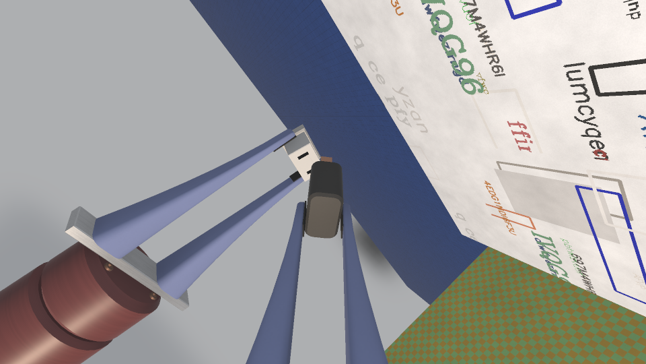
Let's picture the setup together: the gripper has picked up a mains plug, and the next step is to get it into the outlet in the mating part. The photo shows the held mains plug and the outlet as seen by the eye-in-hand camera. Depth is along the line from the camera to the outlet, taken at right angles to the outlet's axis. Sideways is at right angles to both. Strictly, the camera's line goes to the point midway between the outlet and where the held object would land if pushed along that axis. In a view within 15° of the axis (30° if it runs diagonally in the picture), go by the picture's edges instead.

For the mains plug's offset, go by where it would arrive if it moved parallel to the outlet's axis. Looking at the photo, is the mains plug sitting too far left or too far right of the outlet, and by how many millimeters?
Too far right, 8 mm
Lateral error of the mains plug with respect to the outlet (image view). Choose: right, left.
Right
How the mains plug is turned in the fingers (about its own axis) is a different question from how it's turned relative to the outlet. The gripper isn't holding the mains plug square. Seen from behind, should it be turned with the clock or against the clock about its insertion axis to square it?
It should be turned against the clock.
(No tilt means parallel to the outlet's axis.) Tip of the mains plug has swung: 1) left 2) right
2
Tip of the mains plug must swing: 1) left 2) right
1
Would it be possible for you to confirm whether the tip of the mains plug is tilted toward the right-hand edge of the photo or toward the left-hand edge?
It is tilted toward the right-hand edge.
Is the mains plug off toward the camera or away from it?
toward
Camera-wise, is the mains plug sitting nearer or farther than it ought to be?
nearer
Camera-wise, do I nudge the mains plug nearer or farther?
farther
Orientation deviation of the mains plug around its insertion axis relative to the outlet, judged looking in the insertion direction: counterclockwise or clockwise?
clockwise
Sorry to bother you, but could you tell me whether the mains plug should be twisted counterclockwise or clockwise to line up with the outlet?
Counterclockwise
